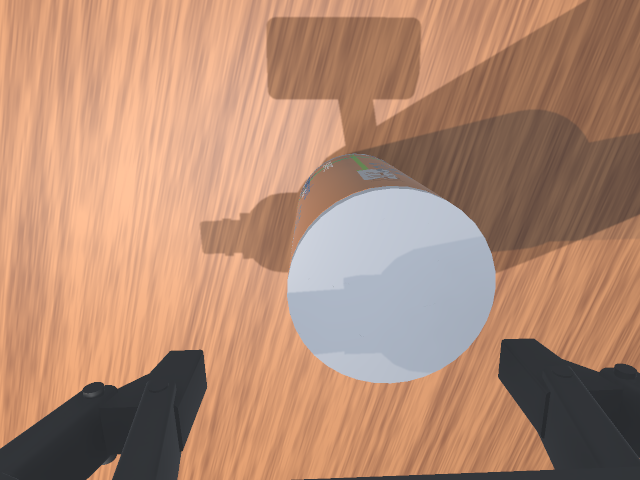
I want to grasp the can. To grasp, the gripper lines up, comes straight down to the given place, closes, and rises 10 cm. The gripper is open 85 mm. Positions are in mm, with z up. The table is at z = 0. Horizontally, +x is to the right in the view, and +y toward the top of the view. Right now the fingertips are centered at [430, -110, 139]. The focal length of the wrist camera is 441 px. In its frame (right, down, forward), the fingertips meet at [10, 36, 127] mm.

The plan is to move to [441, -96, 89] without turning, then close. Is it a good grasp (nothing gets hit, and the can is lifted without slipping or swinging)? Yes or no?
Yes

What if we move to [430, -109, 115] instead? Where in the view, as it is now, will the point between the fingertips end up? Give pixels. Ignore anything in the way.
[346, 324]

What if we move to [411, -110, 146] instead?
[287, 380]

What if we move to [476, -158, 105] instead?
[459, 426]

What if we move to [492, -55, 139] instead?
[597, 171]

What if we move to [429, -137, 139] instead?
[349, 442]

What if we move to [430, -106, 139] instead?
[353, 351]
